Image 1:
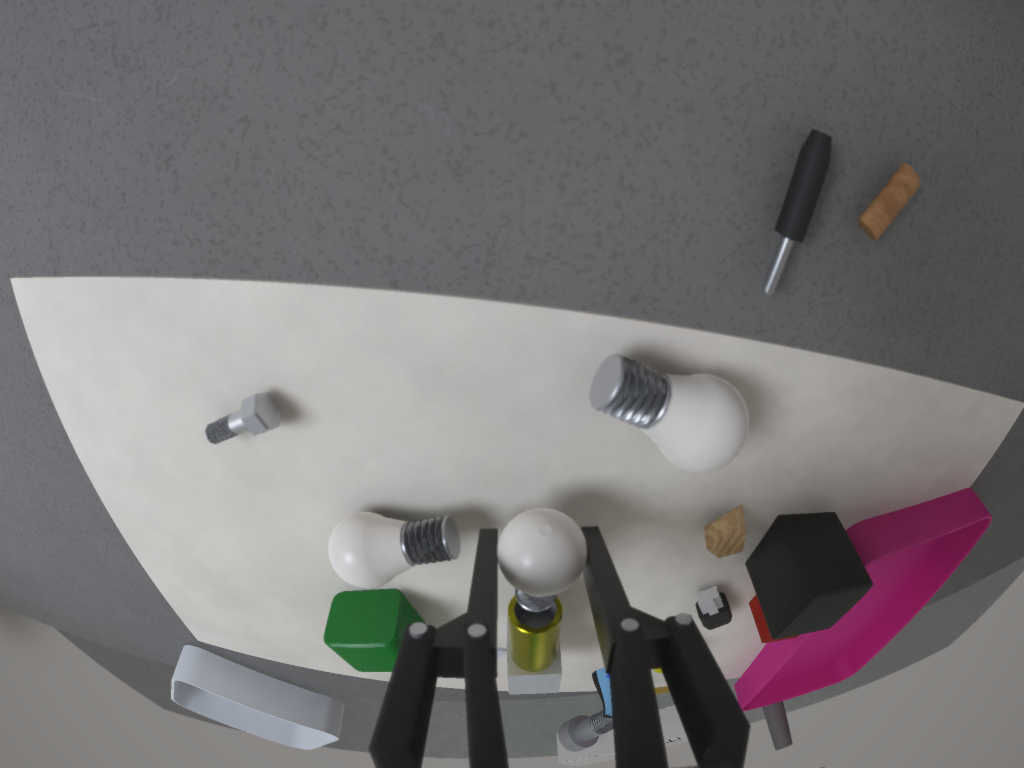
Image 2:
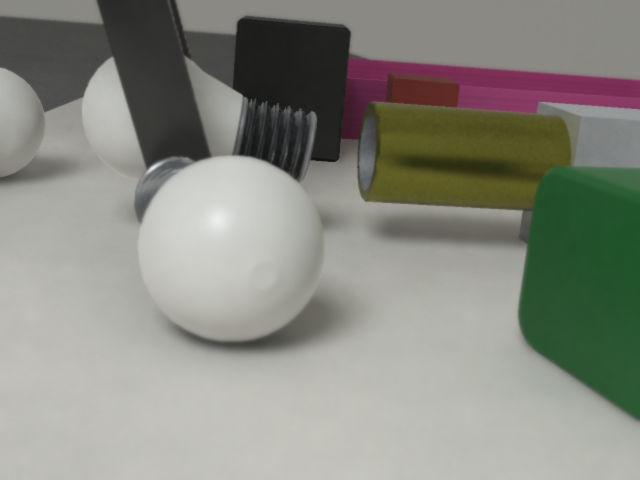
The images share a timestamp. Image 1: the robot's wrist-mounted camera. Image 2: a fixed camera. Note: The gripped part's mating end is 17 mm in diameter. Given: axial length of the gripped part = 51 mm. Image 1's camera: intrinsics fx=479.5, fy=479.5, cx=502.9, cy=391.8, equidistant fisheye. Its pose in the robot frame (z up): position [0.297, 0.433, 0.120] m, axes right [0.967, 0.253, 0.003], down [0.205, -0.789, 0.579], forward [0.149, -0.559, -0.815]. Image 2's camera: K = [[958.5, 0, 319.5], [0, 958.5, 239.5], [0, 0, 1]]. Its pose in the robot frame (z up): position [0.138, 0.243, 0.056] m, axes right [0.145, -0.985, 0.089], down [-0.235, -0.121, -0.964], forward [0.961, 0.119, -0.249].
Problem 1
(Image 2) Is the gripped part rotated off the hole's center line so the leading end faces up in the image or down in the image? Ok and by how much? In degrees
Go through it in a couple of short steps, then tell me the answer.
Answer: Leading end at (308,147)
50 mm back along its center line: (86,101)
If it were straight, that would be at (82,133)
The difference has a component of 32.4 px up in the image
At about 4.6 px/mm, that's 32.4 / 4.6 = 7.0 mm
Its tail end leans asin(7.0 / 50) = 8° that way, so its leading end points down in the image
Final answer: Down, 8°
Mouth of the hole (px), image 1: (535,609)
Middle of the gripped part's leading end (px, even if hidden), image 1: (536,593)
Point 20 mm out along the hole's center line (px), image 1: (536,585)
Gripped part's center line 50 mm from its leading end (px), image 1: (545,531)
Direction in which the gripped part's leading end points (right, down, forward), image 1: [0.00, 0.73, 0.68]
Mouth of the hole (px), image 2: (367,151)
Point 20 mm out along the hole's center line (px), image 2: (280,146)
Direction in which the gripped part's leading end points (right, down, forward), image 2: [0.97, 0.19, 0.16]
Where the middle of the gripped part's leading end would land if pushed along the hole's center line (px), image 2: (367,151)
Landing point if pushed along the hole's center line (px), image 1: (535,609)
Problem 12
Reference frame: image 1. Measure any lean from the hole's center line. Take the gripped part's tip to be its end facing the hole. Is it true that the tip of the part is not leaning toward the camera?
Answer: Yes
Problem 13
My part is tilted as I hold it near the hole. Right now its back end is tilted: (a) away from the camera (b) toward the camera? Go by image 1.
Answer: b
